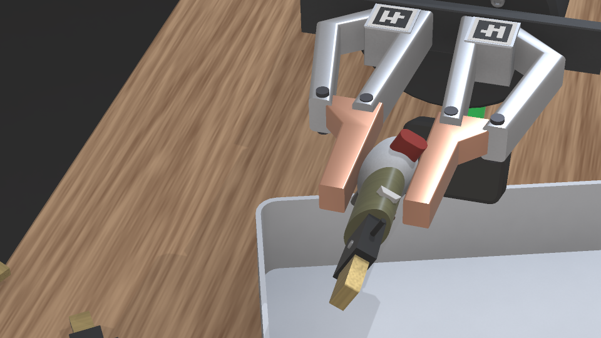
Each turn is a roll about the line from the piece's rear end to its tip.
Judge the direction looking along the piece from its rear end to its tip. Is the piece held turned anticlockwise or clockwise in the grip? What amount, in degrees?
anticlockwise, 28°

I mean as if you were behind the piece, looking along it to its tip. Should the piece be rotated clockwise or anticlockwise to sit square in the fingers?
clockwise
